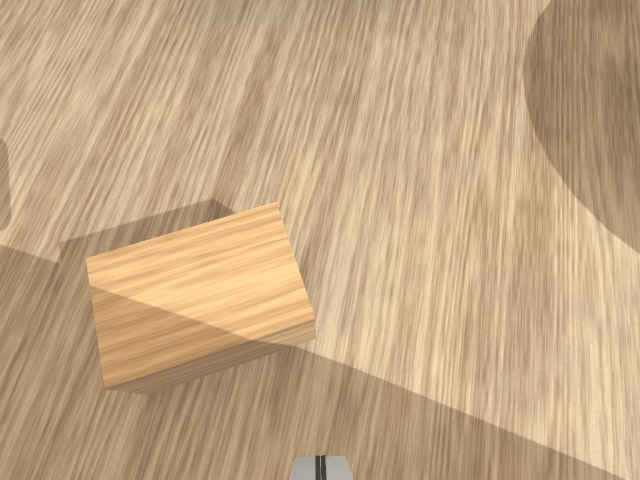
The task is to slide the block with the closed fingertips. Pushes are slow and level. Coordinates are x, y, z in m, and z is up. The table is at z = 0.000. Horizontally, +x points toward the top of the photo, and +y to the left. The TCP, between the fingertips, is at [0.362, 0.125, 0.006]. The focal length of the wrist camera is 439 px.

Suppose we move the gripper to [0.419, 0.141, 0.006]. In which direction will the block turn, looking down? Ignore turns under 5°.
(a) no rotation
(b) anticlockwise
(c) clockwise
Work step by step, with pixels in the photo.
The push goes from [320, 463] to [269, 265].
In the photo, it goes mostly up.
The center of mass is at [210, 301]. Projected to the push's height, it's at [217, 308].
The push's line passes right of the center of mass.
Pushing up, right of the center of mass, turns it counterclockwise.
Answer: b

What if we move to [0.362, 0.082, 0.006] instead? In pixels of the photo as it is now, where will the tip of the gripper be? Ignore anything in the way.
[480, 463]

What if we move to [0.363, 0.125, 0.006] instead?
[320, 459]
